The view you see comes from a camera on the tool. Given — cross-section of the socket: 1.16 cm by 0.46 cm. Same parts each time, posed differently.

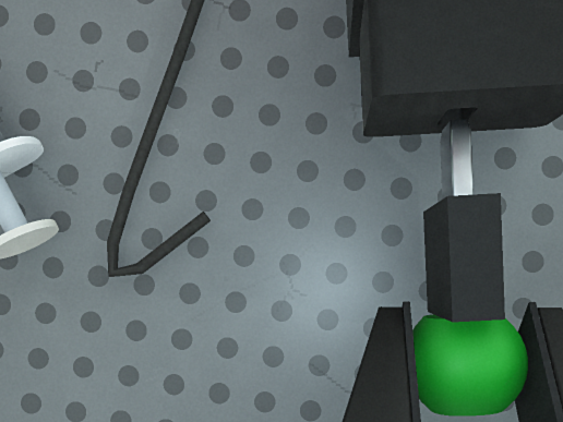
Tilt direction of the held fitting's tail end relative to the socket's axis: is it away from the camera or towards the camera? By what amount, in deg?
0°
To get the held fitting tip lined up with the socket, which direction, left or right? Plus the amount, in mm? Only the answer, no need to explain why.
0.4 mm right
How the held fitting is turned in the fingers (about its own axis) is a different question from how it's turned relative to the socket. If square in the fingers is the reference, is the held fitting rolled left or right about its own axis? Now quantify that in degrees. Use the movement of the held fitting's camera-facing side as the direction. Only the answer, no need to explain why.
0°
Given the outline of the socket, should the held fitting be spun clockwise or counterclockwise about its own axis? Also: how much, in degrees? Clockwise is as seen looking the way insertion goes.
0°
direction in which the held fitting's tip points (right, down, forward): [-0.05, -1.00, -0.06]
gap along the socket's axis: 1.5 mm

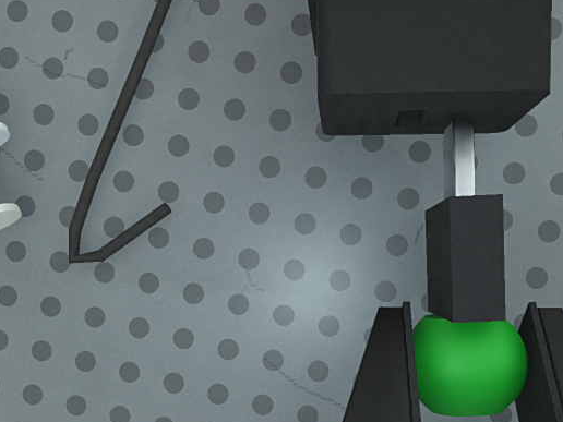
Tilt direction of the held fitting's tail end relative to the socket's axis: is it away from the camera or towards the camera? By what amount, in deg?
1° away
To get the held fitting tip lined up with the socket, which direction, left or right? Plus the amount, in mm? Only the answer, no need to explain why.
7.8 mm left
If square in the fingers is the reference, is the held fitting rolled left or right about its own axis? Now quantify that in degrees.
0°
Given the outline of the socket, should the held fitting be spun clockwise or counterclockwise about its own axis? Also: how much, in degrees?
1° counterclockwise
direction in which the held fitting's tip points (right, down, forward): [-0.04, -1.00, -0.07]
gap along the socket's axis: 1.3 mm

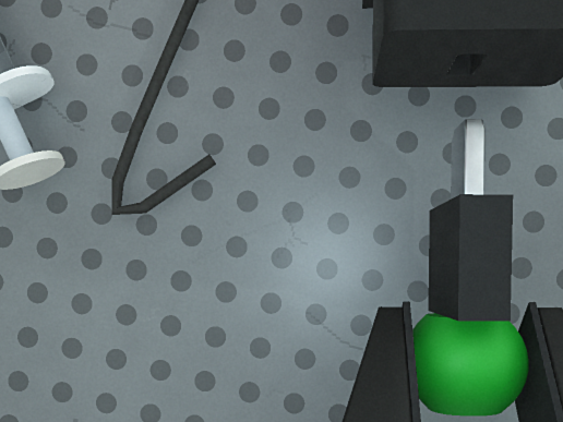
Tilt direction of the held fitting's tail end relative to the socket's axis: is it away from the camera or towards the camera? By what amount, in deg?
0°
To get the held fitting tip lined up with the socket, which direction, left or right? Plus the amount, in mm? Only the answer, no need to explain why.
0.5 mm left
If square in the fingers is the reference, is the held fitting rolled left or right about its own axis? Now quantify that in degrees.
2° right
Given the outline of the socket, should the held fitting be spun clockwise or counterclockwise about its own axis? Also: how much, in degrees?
2° counterclockwise
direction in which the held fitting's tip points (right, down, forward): [0.00, -1.00, -0.06]
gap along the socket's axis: 10.4 mm

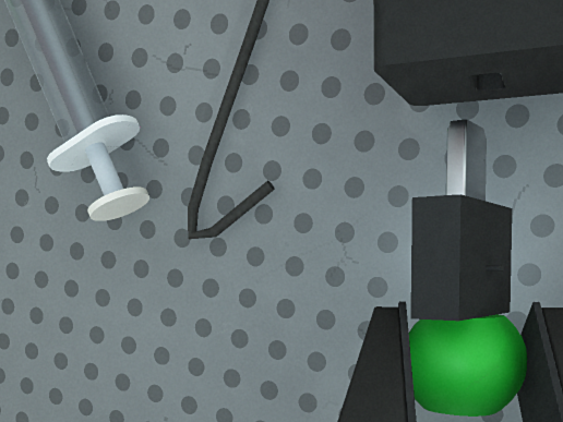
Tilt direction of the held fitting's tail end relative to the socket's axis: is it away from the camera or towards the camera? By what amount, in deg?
2° towards
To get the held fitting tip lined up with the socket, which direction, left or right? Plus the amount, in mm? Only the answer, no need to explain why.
3.3 mm right
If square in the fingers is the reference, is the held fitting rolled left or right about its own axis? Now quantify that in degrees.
32° left
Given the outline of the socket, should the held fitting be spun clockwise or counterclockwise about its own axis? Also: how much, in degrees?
13° clockwise
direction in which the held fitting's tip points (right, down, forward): [0.00, -1.00, -0.06]
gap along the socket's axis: 6.2 mm

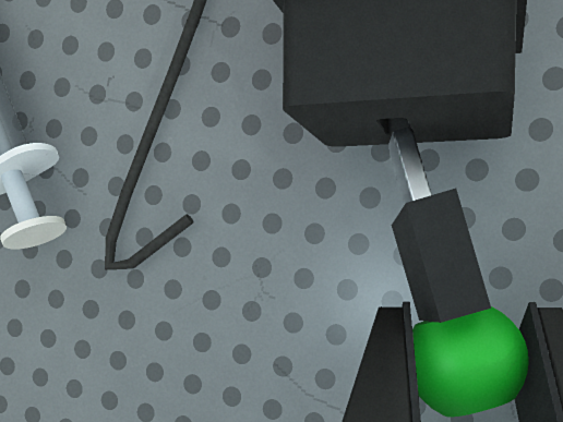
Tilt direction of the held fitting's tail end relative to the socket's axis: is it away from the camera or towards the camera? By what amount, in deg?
1° towards
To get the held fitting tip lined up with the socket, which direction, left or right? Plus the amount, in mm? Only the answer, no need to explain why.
0.5 mm left
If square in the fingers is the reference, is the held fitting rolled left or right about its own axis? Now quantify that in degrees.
0°
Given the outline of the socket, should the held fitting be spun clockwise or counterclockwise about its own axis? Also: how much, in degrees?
14° counterclockwise
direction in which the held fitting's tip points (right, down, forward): [-0.28, -0.96, 0.01]
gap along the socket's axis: 1.0 mm

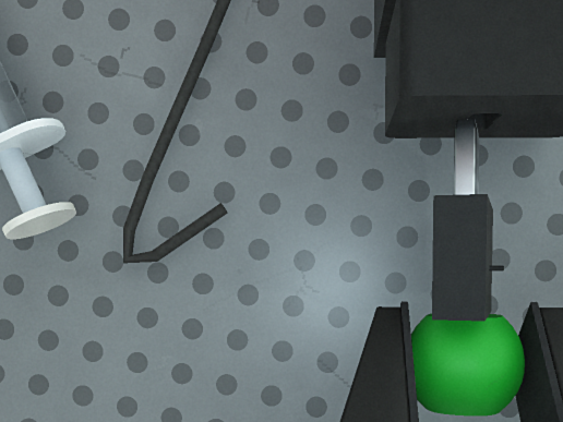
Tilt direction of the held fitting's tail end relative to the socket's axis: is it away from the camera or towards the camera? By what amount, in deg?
0°
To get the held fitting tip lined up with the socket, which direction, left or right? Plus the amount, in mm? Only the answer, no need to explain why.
2.0 mm right
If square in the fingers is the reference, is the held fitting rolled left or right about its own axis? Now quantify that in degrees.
15° left
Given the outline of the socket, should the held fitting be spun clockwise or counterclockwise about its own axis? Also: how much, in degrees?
15° clockwise
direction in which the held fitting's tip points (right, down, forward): [0.00, -1.00, -0.06]
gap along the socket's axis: 0.7 mm

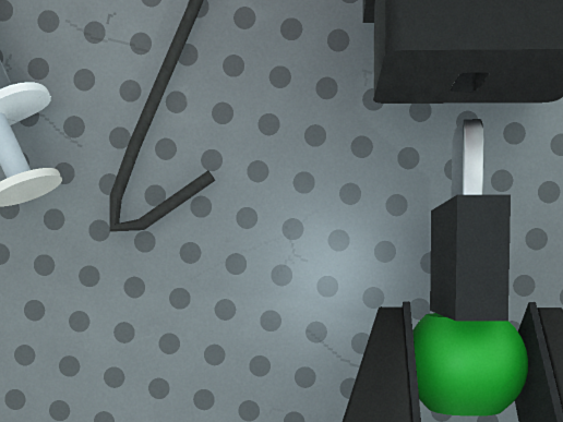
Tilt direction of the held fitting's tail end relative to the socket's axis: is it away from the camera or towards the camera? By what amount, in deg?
0°
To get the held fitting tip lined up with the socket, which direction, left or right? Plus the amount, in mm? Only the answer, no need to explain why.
0.0 mm
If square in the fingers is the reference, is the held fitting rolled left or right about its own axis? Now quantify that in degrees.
0°
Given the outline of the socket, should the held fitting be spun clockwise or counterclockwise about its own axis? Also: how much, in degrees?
0°
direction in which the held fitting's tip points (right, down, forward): [0.00, -1.00, -0.06]
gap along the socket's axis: 6.9 mm

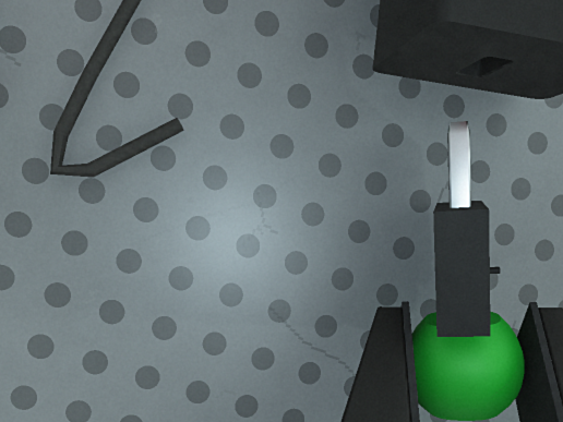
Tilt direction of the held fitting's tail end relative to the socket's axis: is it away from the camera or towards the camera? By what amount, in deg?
8° away
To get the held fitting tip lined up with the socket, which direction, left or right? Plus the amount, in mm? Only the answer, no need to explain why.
2.9 mm right
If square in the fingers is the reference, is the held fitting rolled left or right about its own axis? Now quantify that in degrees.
10° left
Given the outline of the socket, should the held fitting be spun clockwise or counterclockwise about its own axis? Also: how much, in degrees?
24° clockwise
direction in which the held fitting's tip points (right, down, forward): [-0.07, -0.98, -0.20]
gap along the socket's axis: 9.2 mm
